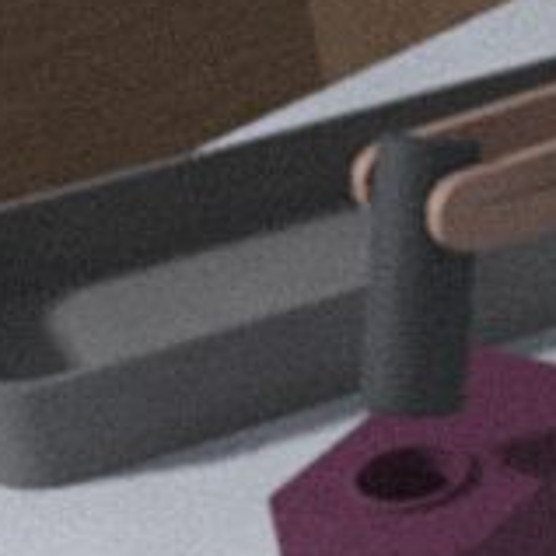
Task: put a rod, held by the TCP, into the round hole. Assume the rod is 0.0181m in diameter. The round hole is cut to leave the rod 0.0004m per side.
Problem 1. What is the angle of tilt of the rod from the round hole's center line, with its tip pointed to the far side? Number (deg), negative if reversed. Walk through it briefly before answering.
If it were straight, the rod would be seen about 61° from end-on
It's seen about 83° from end-on
Its rear end leans 83 - 61 = 22° to the far side, so its tip points to the near side
So: -22
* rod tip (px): (413, 411)
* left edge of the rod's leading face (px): (366, 409)
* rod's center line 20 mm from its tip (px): (420, 298)
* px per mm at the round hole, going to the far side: 2.9
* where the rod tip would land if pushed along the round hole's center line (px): (423, 466)
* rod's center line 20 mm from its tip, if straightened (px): (395, 311)
